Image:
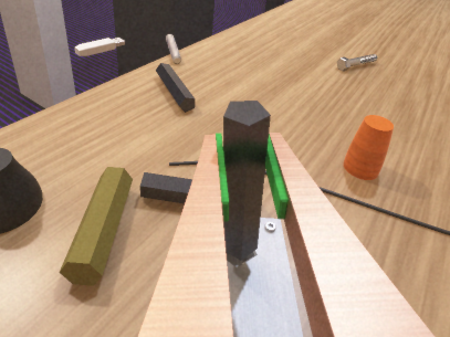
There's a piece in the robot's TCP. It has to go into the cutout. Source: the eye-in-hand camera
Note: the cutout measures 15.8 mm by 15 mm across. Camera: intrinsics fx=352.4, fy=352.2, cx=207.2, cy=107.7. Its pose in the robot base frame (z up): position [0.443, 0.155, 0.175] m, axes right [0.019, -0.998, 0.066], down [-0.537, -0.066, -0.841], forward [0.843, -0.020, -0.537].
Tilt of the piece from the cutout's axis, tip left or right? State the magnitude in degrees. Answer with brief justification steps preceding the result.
Tip at [239, 244]
50 mm back along its center line: [244, 147]
If it were straight, that would be at [256, 146]
The difference has a component of 12.2 px left
At about 3.13 px/mm, that's 12.2 / 3.13 = 3.9 mm
Its tail end leans asin(3.9 / 50) = 4° that way, so its tip points right
Final answer: right, 4°
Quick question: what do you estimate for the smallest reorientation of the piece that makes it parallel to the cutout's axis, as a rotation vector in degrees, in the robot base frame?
[5, 1, 0]
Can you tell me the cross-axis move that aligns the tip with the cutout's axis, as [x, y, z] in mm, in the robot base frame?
[4.1, 0.3, 0.0]
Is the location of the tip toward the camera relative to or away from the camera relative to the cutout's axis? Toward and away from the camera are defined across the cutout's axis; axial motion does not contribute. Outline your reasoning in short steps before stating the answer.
Tip at [239, 244], cutout at [235, 247]
Gap along the axis ≈ 7.9 mm
Pushed straight in, it lands at [237, 256]
Its miss has a component of 8.1 px toward the camera
Scale that way ≈ 2.08 px/mm
Offset = 8.1 / 2.08 = 3.9 mm
Final answer: toward
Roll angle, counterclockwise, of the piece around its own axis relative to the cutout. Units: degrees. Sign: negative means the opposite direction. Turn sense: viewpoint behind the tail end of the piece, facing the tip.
3
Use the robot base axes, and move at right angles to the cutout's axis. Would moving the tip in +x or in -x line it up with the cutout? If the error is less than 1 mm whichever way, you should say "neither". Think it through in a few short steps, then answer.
Move right ≈ -1.1 mm, along [-0.20, -0.98, 0.00]
Move away from the camera ≈ 3.9 mm, along [0.98, -0.20, 0.00]
x: -1.1 × -0.2 + 3.9 × 0.98 = 4.0 mm
Final answer: +x
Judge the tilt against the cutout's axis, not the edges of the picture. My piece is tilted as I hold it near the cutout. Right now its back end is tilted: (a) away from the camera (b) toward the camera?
b
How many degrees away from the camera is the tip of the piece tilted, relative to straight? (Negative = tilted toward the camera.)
2°
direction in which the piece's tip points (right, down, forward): [0.02, 0.84, 0.55]
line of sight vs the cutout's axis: 37°
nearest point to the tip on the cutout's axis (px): [237, 235]
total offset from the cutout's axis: 4.1 mm
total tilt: 5°
